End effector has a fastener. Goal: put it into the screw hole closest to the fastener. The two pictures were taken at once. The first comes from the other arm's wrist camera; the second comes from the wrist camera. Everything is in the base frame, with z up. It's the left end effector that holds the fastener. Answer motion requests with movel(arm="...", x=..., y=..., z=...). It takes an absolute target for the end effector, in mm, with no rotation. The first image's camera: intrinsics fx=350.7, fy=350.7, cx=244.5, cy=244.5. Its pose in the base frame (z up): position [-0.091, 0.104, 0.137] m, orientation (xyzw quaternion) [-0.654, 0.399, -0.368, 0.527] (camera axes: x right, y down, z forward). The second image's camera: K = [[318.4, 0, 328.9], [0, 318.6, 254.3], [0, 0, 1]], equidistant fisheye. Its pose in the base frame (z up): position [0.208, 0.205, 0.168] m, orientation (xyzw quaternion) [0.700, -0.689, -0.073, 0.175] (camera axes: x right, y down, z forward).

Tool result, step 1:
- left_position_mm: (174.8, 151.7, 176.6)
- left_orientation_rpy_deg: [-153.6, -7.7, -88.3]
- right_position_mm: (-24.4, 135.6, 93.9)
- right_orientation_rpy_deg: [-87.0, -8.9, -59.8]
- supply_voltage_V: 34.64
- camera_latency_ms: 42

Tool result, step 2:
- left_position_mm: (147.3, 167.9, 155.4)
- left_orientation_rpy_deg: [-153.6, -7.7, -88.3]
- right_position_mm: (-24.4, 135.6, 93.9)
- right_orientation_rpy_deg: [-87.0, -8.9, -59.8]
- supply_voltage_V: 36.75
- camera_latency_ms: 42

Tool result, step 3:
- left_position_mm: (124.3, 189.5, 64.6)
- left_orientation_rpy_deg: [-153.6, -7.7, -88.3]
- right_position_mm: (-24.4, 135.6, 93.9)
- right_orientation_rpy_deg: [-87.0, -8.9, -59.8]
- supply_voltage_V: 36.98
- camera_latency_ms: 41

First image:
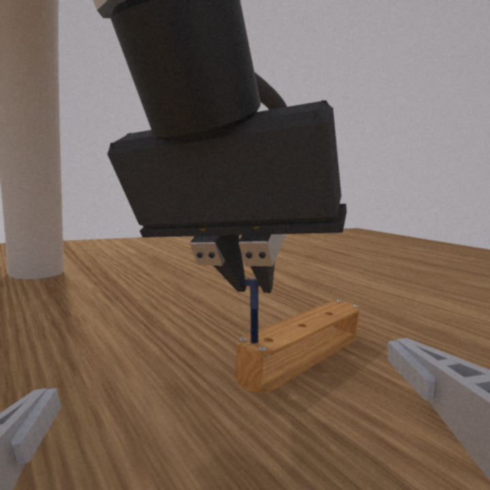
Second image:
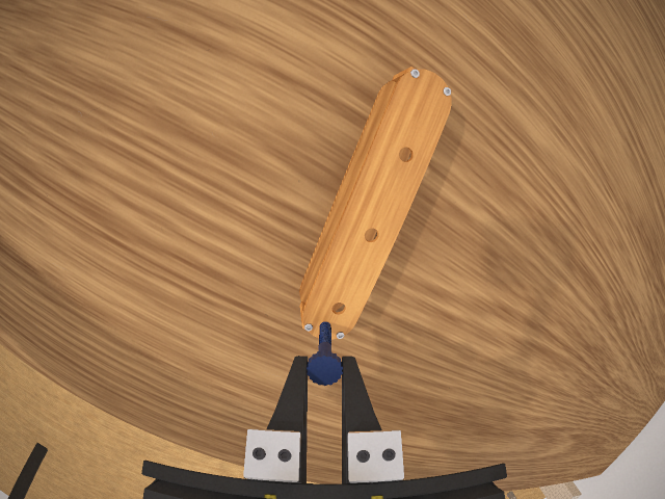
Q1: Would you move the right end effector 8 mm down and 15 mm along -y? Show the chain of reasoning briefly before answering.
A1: Now at (-24.4, 135.6, 93.9)
Move by (0.0, -15.0, -8.0)
x: -24.4 + 0.0 = -24.4
y: 135.6 - 15.0 = 120.6
z: 93.9 - 8.0 = 85.9
Answer: movel(arm="right", x=-24.4, y=120.6, z=85.9)

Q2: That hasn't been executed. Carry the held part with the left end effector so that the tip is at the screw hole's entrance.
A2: movel(arm="left", x=134.3, y=182.9, z=63.9)
